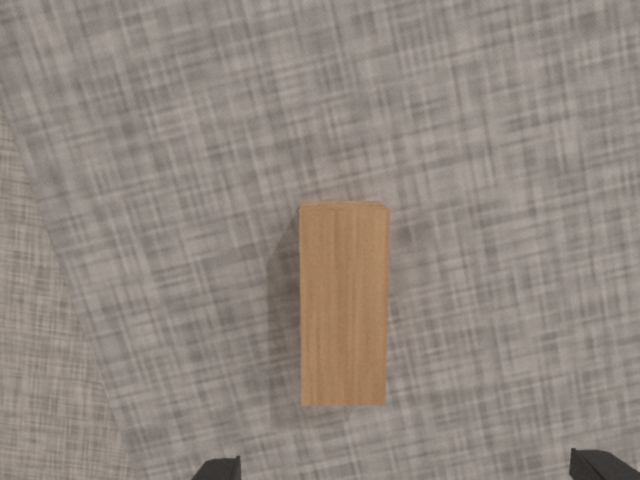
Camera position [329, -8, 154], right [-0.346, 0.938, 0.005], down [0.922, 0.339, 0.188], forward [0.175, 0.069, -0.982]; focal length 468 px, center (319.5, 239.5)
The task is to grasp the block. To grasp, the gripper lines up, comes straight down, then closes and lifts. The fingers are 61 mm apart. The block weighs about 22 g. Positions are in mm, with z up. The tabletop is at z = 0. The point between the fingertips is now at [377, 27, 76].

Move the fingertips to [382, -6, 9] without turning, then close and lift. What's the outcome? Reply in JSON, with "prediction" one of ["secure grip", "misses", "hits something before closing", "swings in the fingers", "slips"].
{"prediction": "hits something before closing"}

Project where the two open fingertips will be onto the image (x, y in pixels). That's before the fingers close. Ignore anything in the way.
[173, 308] and [362, 304]

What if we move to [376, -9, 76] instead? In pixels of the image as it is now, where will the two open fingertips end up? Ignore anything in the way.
[52, 400] and [392, 393]

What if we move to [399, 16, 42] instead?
[194, 438] and [426, 432]

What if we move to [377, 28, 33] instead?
[268, 364] and [488, 359]

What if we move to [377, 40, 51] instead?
[307, 413] and [559, 407]
